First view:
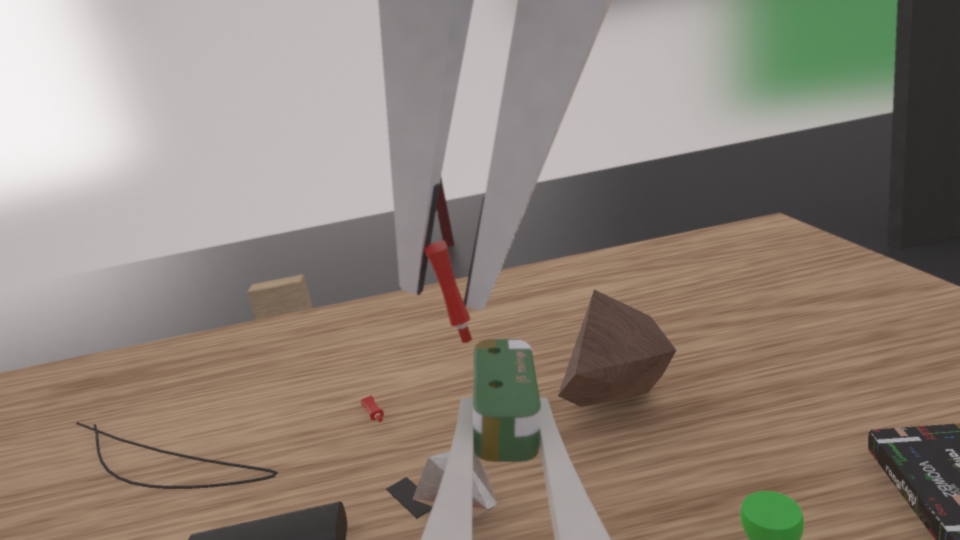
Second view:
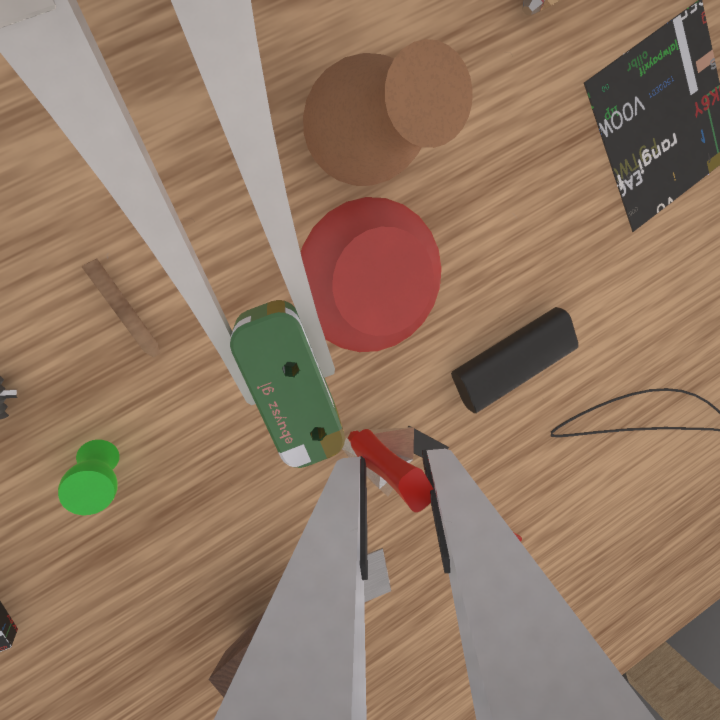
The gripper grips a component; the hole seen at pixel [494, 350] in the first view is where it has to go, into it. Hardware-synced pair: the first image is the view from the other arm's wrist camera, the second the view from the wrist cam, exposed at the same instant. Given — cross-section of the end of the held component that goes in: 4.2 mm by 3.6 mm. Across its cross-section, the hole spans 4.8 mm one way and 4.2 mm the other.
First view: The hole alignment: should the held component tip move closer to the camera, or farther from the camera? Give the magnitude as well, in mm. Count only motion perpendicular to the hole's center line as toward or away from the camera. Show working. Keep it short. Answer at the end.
The first view: tip at [466, 340], hole at [494, 350]
The second view: tip at [353, 436], hole at [318, 434]
Let g be the gap along the axis, d the offset away from the first view's camera, and s the offset to the right in the first view
s ≈ -9.1 mm
In the first view it looks 3.2 mm out along the axis: 0.88 g + 0.47 d + 0.01 s = 3.2
In the second view it looks 2.6 mm out along the axis: 0.47 g + 0.87 d + 0.17 s = 2.6
Solving: g = 1.7 mm, d = 3.9 mm
So: 3.9 mm closer
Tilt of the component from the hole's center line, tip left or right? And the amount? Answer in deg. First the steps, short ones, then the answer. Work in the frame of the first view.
Tip at [466, 340]
30 mm back along its center line: [439, 259]
If it were straight, that would be at [466, 255]
The difference has a component of 26.8 px left
At about 3.16 px/mm, that's 26.8 / 3.16 = 8.5 mm
Its back end leans asin(8.5 / 30) = 16° that way, so its tip points right
So: 16° right
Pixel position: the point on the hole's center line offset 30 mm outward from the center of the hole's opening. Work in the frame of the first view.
[495, 264]
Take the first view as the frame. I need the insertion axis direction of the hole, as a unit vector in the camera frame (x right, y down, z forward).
[0.00, 0.93, 0.36]
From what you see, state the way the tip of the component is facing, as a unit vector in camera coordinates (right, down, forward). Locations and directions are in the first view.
[0.28, 0.90, 0.34]
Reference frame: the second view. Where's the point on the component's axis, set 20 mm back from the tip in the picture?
[387, 465]
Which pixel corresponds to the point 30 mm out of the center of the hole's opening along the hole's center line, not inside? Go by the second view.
[329, 496]
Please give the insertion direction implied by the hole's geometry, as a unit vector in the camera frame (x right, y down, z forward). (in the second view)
[-0.16, -0.33, 0.93]
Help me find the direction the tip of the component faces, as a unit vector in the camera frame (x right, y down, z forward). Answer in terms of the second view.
[-0.42, -0.21, 0.88]
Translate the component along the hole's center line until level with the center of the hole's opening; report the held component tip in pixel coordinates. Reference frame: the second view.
[353, 434]
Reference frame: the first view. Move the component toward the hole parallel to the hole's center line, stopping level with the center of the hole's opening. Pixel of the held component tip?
[466, 344]
